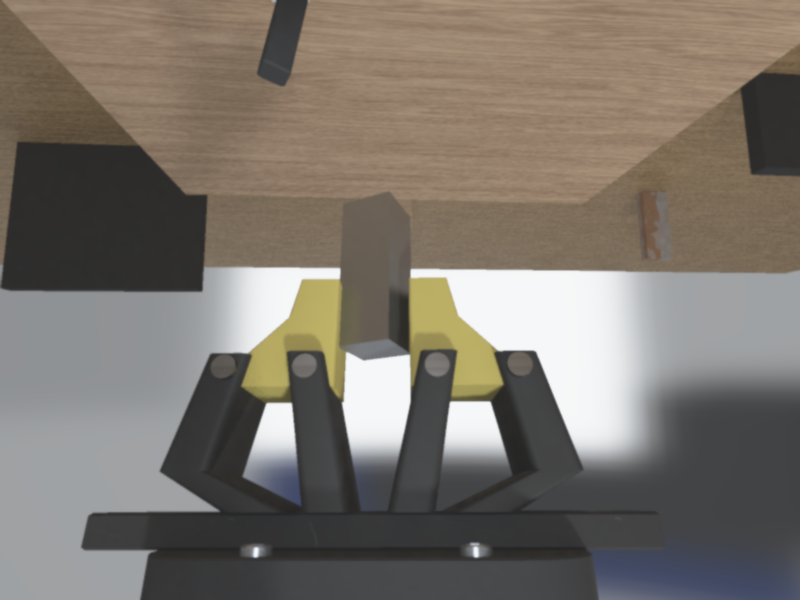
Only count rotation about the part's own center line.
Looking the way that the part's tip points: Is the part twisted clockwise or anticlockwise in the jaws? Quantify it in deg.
Anticlockwise, 23 degrees
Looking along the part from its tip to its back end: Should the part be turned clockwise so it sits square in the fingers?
No
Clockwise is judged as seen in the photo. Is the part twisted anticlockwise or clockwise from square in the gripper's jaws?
Anticlockwise
